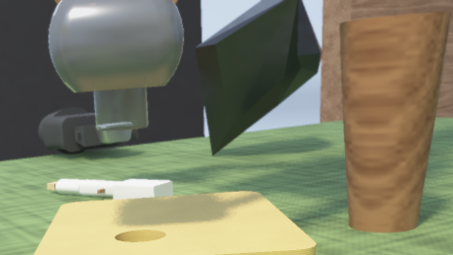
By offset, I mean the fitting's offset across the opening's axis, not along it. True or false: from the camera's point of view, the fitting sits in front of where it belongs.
False

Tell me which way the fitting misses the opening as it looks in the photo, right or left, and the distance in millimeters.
Left, 3 millimeters

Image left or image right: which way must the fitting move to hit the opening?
Image right

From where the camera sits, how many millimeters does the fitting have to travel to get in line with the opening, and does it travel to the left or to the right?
3 mm, to the right
